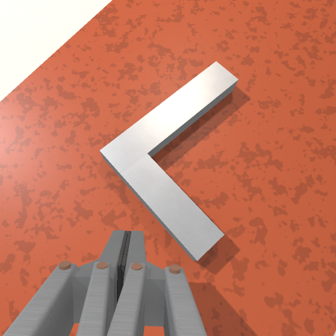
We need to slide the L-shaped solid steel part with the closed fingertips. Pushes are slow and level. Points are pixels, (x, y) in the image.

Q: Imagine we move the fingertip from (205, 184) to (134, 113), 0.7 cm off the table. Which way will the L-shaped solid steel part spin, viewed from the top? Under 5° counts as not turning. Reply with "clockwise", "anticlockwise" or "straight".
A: straight
